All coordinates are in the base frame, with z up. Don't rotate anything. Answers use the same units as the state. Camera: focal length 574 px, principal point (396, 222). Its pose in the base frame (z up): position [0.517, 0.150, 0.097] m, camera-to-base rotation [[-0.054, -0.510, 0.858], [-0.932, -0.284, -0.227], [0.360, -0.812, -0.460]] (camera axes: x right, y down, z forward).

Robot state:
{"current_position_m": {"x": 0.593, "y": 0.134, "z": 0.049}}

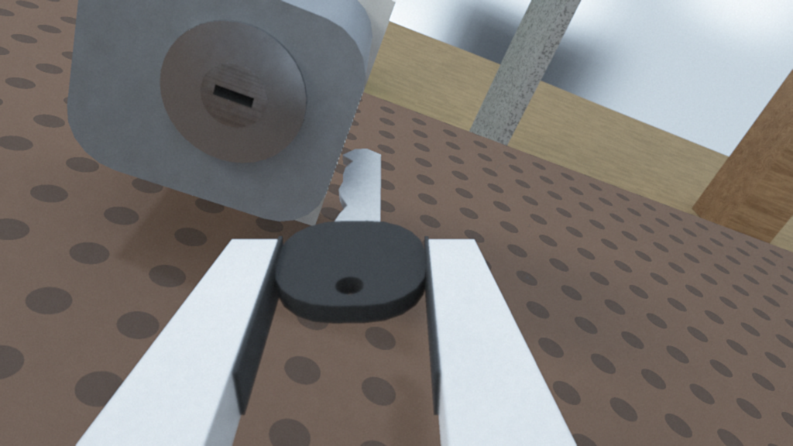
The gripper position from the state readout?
{"x": 0.593, "y": 0.134, "z": 0.049}

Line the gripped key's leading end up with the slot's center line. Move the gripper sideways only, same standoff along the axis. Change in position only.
{"x": 0.002, "y": 0.029, "z": -0.001}
